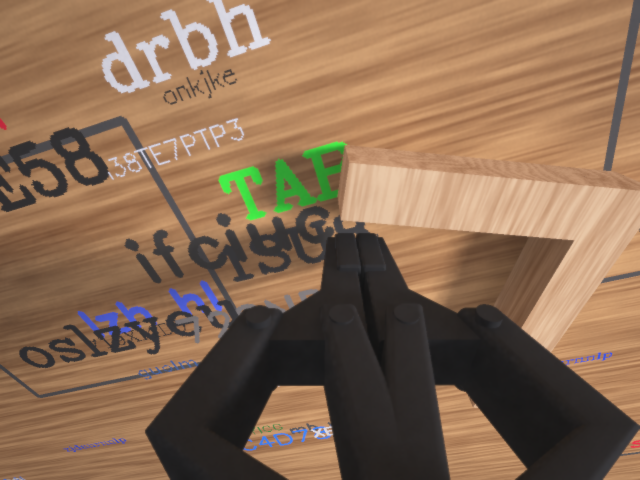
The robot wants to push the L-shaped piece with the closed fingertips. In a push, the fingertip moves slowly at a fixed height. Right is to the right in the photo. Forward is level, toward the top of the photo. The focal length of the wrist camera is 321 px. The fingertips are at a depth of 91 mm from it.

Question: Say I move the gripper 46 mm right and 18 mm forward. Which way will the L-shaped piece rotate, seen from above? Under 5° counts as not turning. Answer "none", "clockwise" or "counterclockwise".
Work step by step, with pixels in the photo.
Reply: The push goes from (353, 257) to (537, 200).
In the photo, it goes mostly right.
The center of mass is at (507, 267). Projected to the push's height, it's at (511, 273).
The push's line passes above the center of mass.
Pushing right, above the center of mass, turns it clockwise.
Answer: clockwise

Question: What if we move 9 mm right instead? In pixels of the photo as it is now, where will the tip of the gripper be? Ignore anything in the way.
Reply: (384, 257)

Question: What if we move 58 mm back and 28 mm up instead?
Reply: (352, 467)

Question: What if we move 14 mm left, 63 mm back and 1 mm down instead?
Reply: (308, 388)
